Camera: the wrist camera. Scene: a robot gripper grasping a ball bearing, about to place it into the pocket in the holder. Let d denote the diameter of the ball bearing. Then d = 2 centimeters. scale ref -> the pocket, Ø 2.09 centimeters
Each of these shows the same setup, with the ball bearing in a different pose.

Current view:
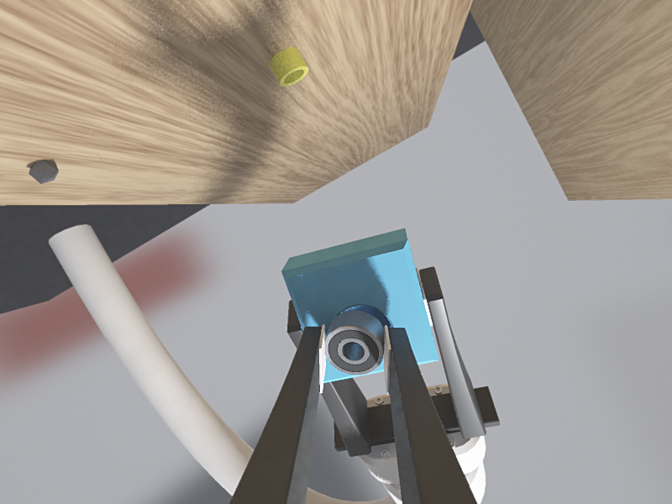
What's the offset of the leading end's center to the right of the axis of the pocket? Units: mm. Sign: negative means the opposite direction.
-2
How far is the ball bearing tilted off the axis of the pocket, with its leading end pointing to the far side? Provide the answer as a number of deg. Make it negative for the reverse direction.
-5
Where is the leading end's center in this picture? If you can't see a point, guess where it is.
(356, 334)
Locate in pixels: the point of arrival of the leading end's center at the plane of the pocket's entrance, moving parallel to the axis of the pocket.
(357, 333)
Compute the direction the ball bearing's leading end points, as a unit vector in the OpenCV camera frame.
[0.17, -0.40, 0.90]

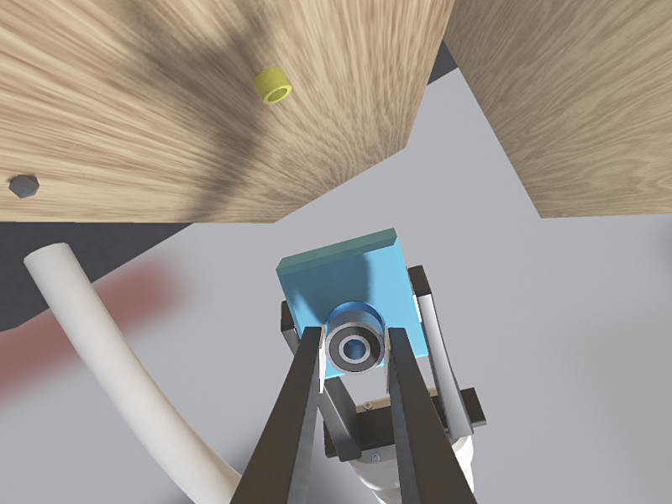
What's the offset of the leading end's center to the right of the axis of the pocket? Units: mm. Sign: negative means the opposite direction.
0
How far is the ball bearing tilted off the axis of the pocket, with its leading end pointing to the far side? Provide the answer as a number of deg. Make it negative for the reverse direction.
0
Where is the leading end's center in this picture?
(354, 335)
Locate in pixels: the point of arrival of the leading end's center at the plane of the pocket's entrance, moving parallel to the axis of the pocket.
(354, 329)
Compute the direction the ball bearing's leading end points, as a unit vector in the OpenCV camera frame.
[0.05, -0.28, 0.96]

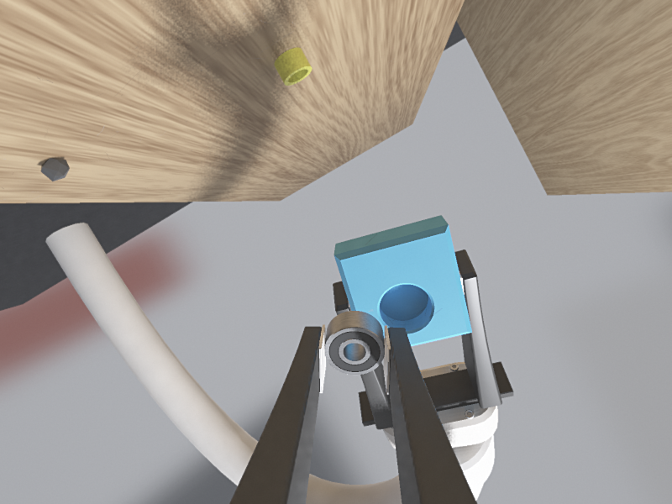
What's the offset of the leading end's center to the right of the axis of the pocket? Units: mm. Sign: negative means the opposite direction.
-20
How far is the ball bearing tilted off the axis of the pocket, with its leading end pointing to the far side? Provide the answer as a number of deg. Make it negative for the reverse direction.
-6
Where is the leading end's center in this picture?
(354, 334)
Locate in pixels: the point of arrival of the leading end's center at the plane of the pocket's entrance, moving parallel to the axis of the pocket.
(355, 307)
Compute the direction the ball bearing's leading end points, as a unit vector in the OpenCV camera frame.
[0.05, -0.44, 0.90]

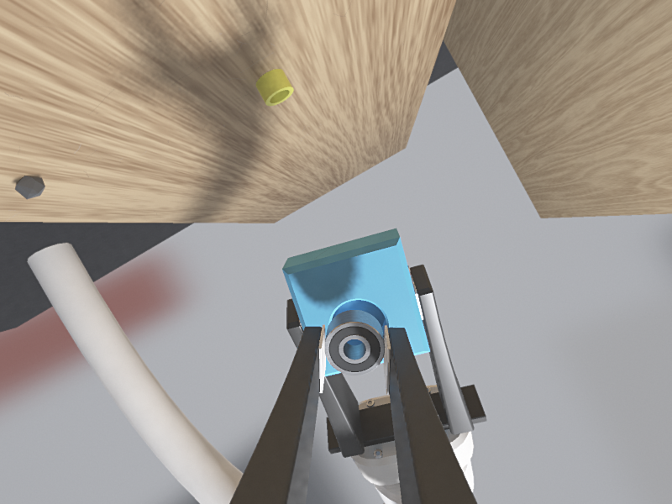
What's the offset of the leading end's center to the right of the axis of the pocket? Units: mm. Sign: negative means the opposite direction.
-1
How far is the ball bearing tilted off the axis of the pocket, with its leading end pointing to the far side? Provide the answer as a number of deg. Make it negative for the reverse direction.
0
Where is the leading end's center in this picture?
(354, 335)
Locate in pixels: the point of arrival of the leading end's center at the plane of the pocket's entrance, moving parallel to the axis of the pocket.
(354, 323)
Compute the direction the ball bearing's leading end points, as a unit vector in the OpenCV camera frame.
[0.05, -0.28, 0.96]

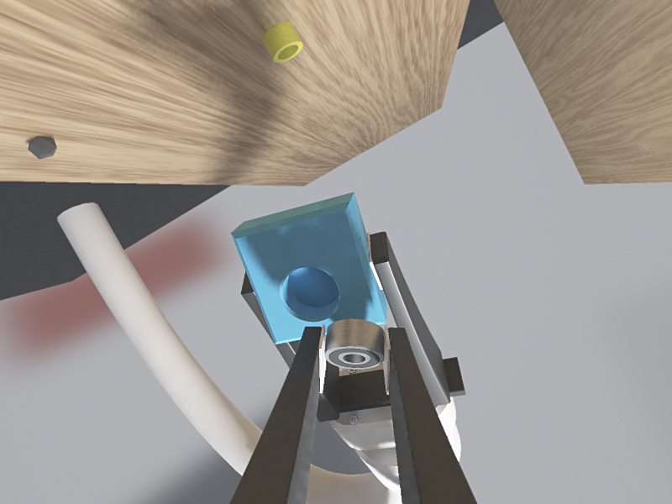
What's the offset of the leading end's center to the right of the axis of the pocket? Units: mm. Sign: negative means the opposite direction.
19
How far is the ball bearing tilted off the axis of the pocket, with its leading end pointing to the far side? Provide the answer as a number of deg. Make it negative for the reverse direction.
-31
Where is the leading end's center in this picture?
(355, 332)
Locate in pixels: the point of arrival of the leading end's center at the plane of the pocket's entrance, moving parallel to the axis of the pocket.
(357, 320)
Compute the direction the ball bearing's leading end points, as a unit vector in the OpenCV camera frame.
[0.07, -0.81, 0.59]

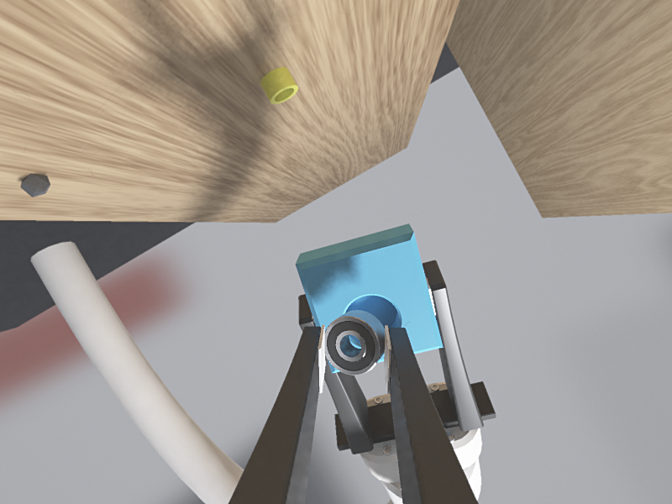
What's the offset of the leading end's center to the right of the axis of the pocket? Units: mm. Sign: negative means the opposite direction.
-5
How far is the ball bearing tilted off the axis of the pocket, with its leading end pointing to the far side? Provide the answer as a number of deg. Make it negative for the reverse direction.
12
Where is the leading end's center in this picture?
(359, 338)
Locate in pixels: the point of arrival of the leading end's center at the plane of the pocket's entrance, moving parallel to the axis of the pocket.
(359, 324)
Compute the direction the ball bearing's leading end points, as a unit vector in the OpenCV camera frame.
[0.36, -0.09, 0.93]

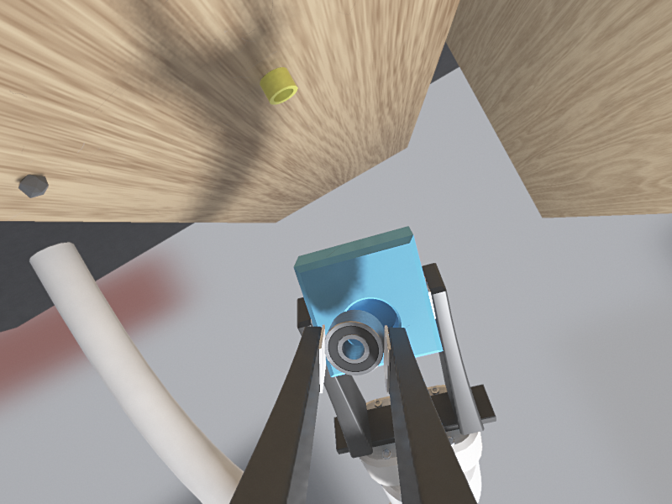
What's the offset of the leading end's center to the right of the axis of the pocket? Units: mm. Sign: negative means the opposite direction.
-5
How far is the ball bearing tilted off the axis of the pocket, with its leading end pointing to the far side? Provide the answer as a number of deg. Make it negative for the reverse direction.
1
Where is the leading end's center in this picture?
(357, 336)
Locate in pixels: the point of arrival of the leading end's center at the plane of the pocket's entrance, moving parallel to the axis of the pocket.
(356, 325)
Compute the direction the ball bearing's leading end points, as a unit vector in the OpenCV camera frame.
[0.18, -0.27, 0.95]

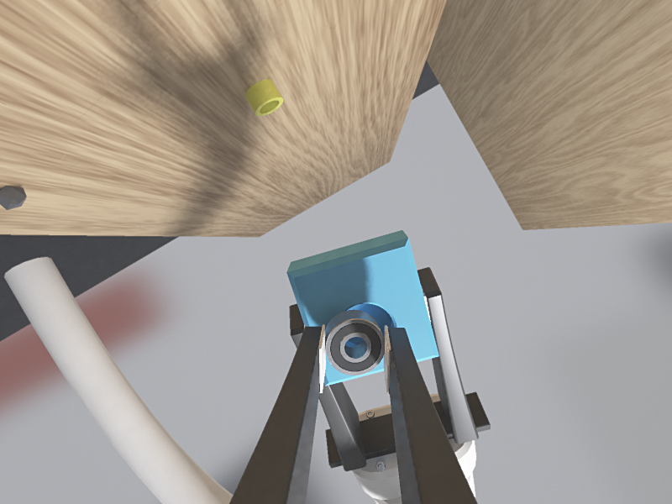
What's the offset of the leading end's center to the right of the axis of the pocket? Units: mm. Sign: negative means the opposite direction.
-5
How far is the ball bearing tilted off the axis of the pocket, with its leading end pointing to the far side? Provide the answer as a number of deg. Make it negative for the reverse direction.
4
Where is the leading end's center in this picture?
(352, 336)
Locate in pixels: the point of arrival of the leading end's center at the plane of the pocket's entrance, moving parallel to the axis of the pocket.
(351, 331)
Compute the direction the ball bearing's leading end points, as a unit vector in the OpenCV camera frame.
[-0.08, -0.17, 0.98]
